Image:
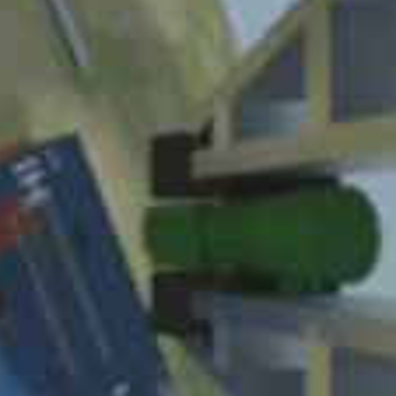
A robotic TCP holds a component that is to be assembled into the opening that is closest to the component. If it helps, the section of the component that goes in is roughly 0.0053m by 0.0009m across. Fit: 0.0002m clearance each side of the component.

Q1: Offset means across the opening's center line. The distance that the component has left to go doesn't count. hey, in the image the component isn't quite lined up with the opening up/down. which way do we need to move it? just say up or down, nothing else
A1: up
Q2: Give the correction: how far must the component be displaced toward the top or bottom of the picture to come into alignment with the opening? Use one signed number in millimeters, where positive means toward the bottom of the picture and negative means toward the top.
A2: -1.4 mm
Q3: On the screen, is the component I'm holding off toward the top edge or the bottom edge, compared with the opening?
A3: bottom
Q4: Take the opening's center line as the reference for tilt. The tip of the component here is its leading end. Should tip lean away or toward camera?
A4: toward
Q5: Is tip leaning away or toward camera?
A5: away
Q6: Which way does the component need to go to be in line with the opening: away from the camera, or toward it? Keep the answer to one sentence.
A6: It needs to go away from the camera.
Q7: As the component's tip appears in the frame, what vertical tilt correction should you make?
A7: Tip tilted down
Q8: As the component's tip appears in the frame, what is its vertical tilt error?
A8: Tip tilted up
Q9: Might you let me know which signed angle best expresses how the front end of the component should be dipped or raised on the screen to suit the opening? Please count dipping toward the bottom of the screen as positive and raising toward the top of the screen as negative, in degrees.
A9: +5°
